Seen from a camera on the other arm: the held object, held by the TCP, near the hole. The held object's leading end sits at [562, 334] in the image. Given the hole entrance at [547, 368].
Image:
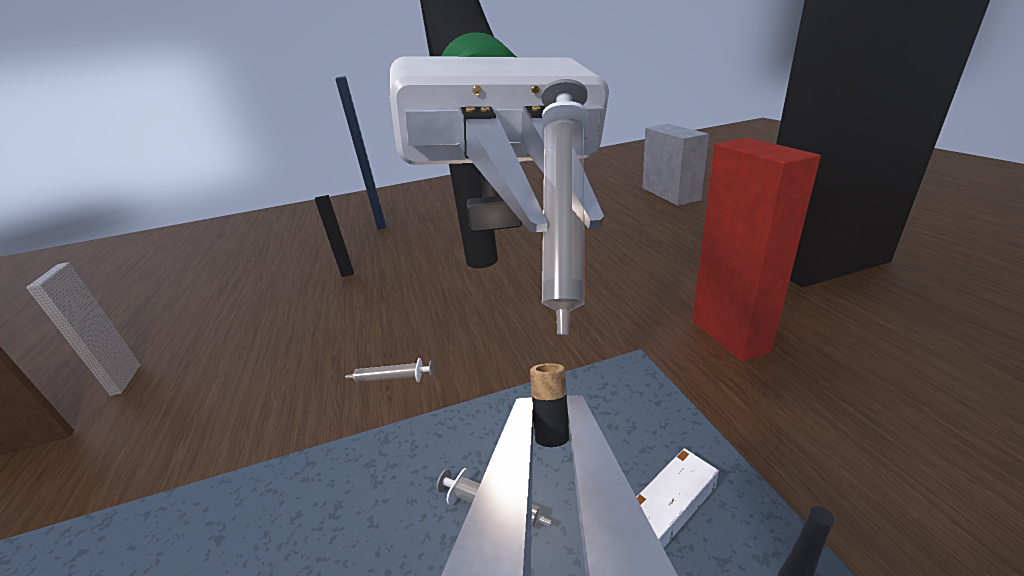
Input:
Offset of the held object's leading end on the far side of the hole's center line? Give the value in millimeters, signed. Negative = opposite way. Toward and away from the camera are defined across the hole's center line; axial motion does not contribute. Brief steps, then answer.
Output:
Tip at [562, 334], hole at [547, 368]
Gap along the axis ≈ 12.1 mm
Pushed straight in, it lands at [564, 365]
Its miss has a component of 1.8 px away from the camera
Scale that way ≈ 0.79 px/mm
Offset = 1.8 / 0.79 = 2.3 mm
=> 2.3
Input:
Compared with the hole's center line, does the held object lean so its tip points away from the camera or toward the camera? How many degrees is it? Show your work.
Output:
If it were straight, the held object would be seen about 77° from end-on
It's seen about 98° from end-on
Its tail end leans 98 - 77 = 21° away from the camera, so its tip points toward the camera
=> 21° toward
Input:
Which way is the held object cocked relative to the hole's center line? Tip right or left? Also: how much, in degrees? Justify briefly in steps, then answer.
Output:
Tip at [562, 334]
50 mm back along its center line: [563, 209]
If it were straight, that would be at [554, 198]
The difference has a component of 9.9 px right
At about 2.65 px/mm, that's 9.9 / 2.65 = 3.7 mm
Its tail end leans asin(3.7 / 50) = 4° that way, so its tip points left
=> 4° left
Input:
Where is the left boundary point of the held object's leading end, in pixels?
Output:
[557, 334]
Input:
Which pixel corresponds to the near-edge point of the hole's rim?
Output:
[547, 371]
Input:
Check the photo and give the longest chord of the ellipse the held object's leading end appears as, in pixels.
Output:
11
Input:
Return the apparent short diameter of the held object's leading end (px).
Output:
1
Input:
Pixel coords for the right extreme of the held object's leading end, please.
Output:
[568, 334]
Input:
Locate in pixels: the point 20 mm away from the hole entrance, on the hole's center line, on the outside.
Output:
[543, 315]
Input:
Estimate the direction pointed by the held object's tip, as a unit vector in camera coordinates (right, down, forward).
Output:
[-0.03, 0.98, -0.22]
